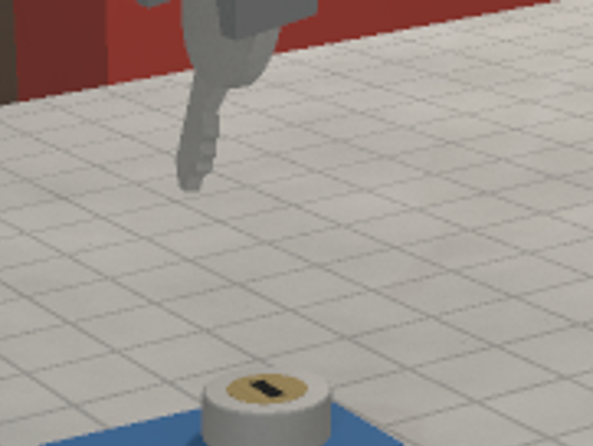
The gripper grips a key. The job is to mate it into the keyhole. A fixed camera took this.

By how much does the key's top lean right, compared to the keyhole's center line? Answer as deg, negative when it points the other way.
13
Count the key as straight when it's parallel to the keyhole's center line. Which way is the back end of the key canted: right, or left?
It's canted right.
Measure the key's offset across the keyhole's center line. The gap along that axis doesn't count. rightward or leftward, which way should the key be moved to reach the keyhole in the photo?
rightward
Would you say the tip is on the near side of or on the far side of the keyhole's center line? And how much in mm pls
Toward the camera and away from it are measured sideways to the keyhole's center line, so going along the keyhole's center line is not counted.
Far side, 0.8 mm
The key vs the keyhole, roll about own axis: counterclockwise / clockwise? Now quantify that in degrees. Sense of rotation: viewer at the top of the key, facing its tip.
Can't tell exactly from this view: somewhere between 26° clockwise and 6° counterclockwise. A closer look or another angle would help.
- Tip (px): x=189, y=188
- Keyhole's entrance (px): x=266, y=389
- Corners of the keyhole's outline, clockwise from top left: x=247, y=383, x=262, y=379, x=287, y=394, x=270, y=398
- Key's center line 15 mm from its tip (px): x=209, y=99
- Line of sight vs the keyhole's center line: 69°
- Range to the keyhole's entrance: 34.0 cm
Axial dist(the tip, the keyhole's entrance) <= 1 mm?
No
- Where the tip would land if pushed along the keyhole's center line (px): x=190, y=389
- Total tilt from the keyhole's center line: 15°
